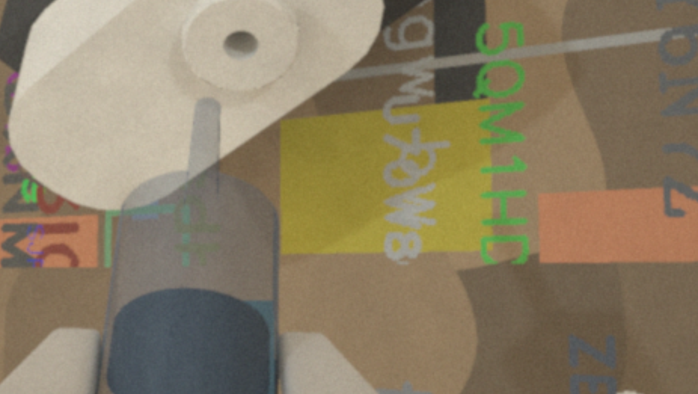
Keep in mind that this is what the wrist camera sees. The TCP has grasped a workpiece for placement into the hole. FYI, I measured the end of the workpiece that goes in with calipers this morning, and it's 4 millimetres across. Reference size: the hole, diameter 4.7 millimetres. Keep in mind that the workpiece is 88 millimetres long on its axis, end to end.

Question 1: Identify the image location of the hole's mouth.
x=240, y=45
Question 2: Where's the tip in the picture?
x=208, y=106
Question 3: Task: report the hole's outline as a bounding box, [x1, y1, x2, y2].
[223, 30, 258, 60]
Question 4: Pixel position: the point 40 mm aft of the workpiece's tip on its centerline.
x=187, y=382
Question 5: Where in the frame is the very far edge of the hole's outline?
x=240, y=60
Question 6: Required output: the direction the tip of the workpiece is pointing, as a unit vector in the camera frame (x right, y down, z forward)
[0.04, -0.75, 0.66]
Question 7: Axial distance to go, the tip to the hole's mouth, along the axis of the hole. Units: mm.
10.0 mm
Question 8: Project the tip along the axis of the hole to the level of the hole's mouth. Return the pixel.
x=208, y=60
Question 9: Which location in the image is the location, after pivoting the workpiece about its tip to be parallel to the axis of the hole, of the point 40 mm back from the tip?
x=206, y=360
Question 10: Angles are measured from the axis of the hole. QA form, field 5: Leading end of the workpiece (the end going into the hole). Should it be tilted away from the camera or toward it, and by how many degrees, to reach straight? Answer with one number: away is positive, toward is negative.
6°
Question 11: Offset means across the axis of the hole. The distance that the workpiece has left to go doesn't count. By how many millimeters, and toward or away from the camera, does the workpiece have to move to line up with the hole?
2.2 mm toward the camera.
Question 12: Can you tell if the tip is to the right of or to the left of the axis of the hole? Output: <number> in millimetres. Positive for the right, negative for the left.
-4.4
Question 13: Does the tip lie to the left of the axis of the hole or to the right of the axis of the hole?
left
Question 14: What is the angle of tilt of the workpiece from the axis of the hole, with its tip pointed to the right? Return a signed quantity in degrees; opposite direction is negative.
+3
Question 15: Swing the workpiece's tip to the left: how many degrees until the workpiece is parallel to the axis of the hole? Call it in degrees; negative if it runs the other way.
+3
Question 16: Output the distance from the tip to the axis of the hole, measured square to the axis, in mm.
4.9 mm
